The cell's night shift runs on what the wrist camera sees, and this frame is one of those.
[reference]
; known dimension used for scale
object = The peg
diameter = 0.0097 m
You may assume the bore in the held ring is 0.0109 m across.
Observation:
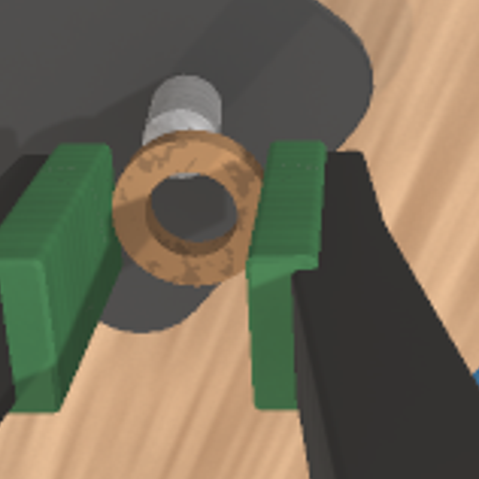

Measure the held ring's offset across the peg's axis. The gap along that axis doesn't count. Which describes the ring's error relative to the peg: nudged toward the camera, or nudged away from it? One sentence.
It's nudged away from the camera.
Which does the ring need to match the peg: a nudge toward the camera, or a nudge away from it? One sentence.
It needs a nudge toward the camera.
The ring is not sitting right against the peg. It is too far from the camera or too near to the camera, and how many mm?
Too far from the camera, by 2.0 mm.
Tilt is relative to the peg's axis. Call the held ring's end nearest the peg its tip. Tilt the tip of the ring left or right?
Left
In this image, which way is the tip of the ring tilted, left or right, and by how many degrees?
Right, 5 degrees
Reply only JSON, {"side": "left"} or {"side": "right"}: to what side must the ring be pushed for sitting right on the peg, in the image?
{"side": "left"}
